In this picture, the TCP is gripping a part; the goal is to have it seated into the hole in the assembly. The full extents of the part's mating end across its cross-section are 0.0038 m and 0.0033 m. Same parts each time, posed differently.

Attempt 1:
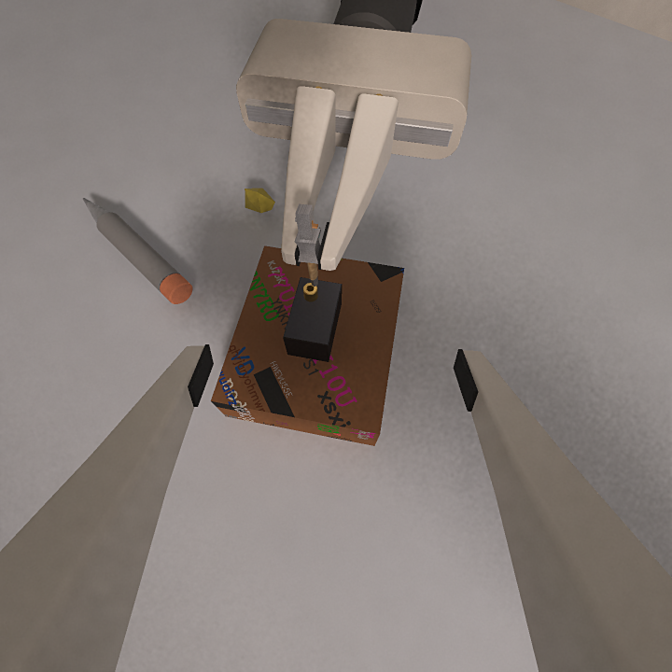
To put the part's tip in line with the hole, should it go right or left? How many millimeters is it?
Left, 3 mm

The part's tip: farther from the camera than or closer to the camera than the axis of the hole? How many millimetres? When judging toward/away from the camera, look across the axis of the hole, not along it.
0 mm

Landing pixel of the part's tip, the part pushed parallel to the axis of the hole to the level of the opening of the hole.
[315, 288]

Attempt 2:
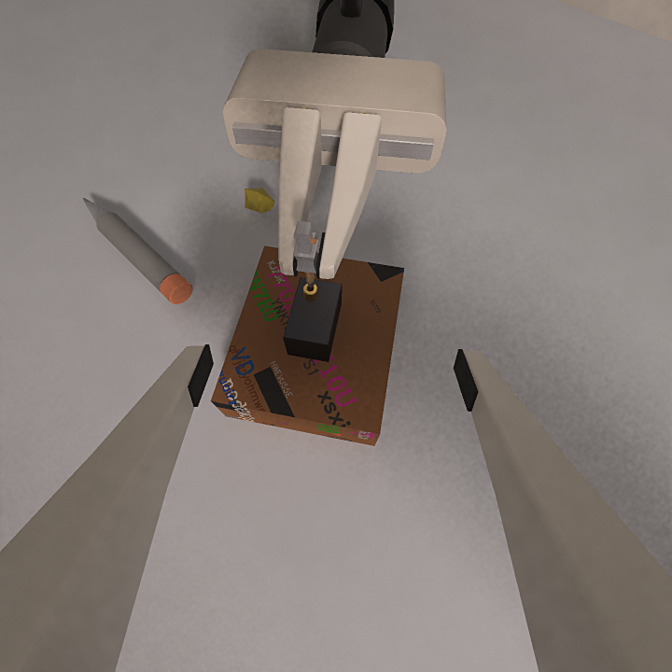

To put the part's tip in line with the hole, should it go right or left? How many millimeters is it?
Left, 1 mm

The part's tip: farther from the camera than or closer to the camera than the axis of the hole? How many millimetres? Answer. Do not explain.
Farther, 1 mm

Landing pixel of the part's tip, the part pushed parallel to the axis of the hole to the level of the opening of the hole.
[311, 286]

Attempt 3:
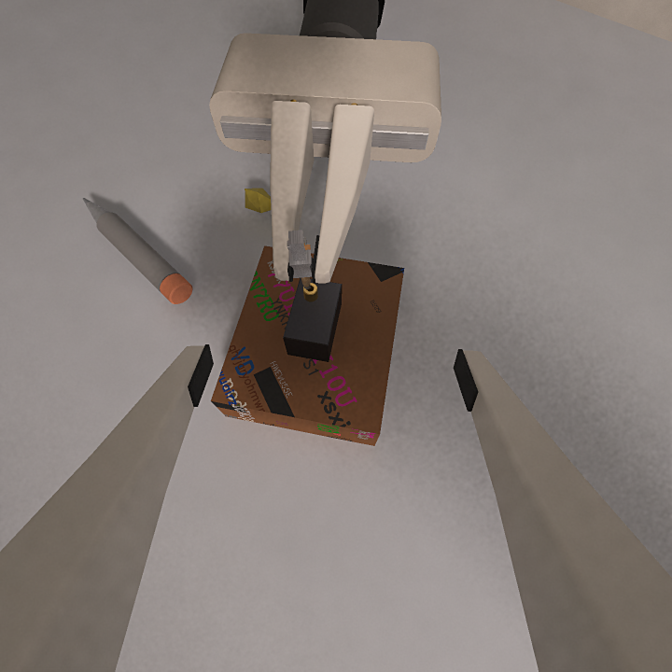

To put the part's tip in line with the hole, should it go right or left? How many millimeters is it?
Right, 1 mm

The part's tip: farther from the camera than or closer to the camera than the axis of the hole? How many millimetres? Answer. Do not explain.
0 mm

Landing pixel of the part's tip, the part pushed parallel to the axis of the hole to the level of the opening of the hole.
[307, 288]

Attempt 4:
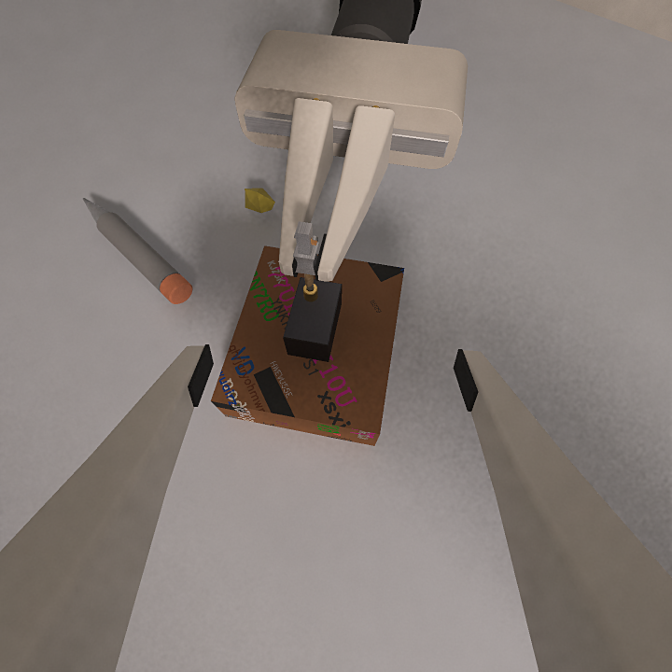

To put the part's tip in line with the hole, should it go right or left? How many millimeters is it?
0 mm

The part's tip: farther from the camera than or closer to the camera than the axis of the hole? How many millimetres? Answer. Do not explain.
0 mm

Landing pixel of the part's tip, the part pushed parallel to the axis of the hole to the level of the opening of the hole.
[310, 288]

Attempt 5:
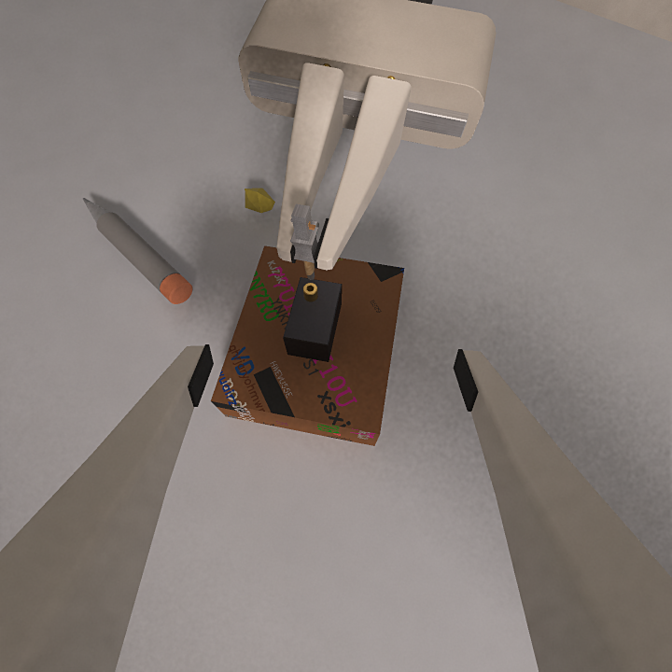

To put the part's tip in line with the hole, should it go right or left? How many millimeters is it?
Left, 1 mm

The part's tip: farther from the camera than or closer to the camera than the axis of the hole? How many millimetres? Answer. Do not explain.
0 mm

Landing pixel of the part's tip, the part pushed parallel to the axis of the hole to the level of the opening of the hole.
[312, 288]

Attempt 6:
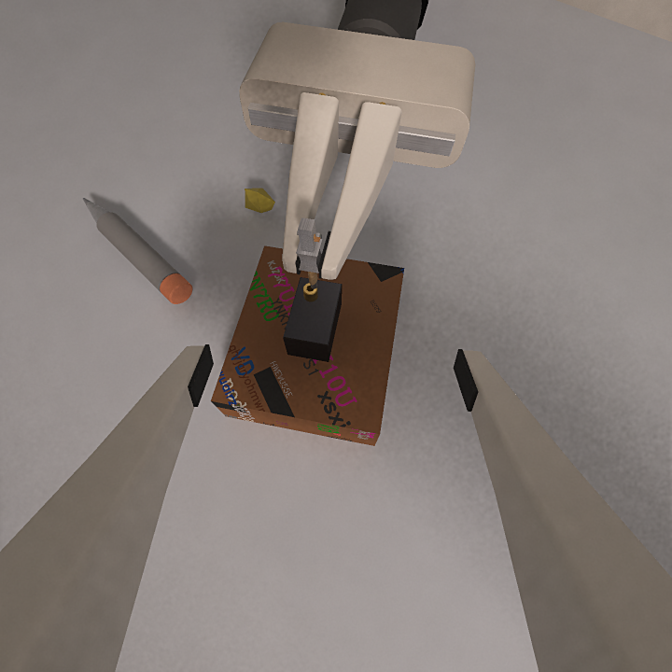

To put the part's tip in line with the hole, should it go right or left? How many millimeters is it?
Left, 2 mm

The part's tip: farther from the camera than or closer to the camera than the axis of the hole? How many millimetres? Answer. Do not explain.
Closer, 1 mm

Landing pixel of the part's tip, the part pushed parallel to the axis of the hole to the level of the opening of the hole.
[314, 289]

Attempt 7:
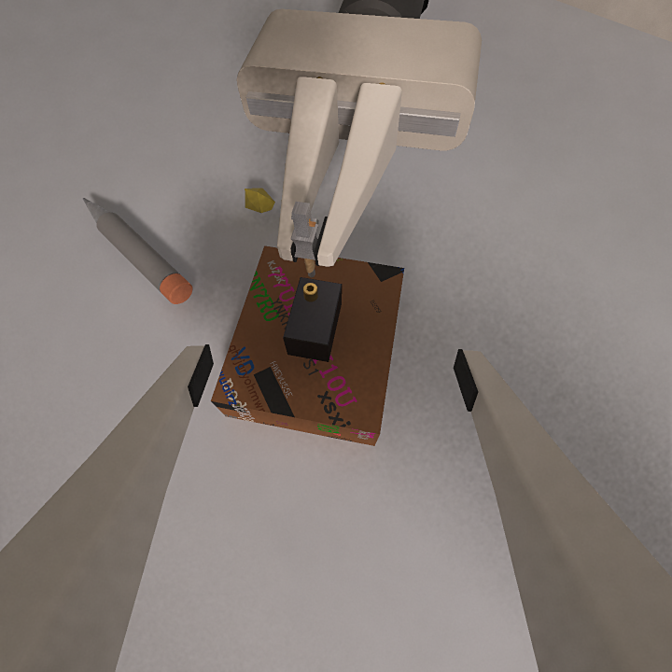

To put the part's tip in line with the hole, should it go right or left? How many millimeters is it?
Left, 2 mm

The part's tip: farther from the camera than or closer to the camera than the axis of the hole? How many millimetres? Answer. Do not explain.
Farther, 1 mm

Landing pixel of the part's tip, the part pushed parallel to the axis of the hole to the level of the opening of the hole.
[312, 286]

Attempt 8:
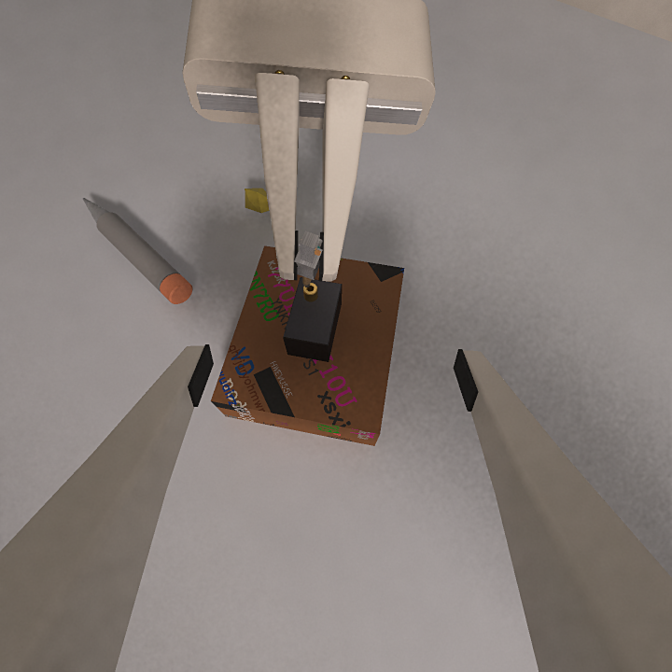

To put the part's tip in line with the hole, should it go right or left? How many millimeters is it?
Right, 2 mm

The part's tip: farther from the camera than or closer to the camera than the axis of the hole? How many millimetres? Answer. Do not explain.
Farther, 1 mm

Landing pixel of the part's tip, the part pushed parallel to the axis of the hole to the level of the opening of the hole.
[307, 286]
